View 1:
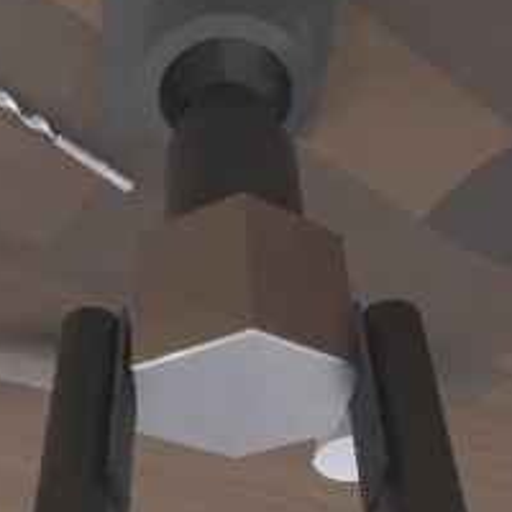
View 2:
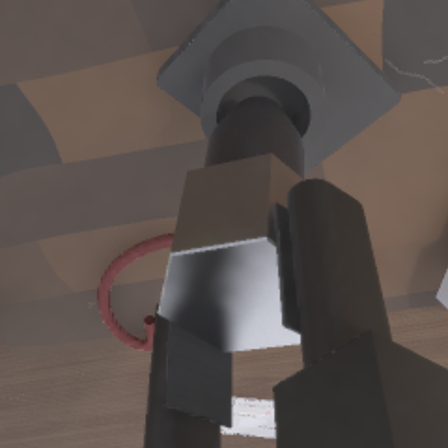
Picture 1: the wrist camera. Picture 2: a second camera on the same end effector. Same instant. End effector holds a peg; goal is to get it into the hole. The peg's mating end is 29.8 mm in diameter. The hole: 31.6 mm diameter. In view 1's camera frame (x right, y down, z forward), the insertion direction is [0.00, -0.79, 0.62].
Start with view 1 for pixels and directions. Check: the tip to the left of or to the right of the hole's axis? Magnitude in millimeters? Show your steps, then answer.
Tip at (227, 112), hole at (225, 97)
Gap along the axis ≈ 2.6 mm
Pushed straight in, it lands at (226, 105)
Its miss has a component of 1.0 px to the right
Scale that way ≈ 4.25 px/mm
Offset = 1.0 / 4.25 = 0.2 mm
Answer: right, 0.2 mm

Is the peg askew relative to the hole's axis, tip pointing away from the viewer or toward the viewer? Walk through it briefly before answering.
Tip at (227, 112)
50 mm back along its center line: (236, 279)
If it were straight, that would be at (232, 269)
The difference has a component of 10.1 px away from the viewer
At about 3.42 px/mm, that's 10.1 / 3.42 = 3.0 mm
Its tail end leans asin(3.0 / 50) = 3° that way, so its tip points toward the viewer
Answer: toward

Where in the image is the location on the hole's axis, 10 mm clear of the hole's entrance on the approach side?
(226, 124)

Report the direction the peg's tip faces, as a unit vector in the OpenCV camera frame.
[-0.02, -0.82, 0.57]

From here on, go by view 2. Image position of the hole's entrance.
(263, 118)

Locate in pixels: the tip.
(258, 119)

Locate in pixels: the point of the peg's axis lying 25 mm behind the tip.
(254, 166)

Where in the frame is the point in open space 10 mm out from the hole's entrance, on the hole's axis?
(263, 136)

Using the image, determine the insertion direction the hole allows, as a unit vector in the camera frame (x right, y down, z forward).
[0.03, -0.74, 0.67]

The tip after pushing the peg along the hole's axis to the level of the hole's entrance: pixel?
(258, 115)

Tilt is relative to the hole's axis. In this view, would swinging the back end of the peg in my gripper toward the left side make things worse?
Yes

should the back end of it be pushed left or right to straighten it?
right

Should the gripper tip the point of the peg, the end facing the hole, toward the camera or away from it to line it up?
Toward the camera
